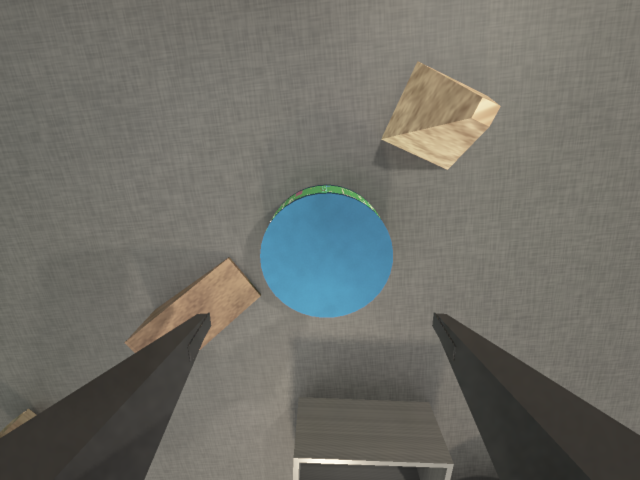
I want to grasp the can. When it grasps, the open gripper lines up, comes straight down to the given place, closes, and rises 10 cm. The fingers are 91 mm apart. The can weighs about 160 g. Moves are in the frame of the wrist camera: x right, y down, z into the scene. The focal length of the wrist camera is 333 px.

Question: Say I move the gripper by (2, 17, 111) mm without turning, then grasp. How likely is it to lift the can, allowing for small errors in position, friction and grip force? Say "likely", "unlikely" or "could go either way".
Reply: unlikely

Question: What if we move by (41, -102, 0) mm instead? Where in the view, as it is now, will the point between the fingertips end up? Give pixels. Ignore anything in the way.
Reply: (421, 70)

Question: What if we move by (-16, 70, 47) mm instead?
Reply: (291, 426)

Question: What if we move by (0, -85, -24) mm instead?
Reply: (321, 82)

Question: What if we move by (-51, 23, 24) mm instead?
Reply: (216, 356)

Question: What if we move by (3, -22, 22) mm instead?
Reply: (327, 262)

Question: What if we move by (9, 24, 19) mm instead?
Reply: (339, 360)

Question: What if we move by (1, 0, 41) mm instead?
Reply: (323, 300)

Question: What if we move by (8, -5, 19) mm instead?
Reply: (338, 297)
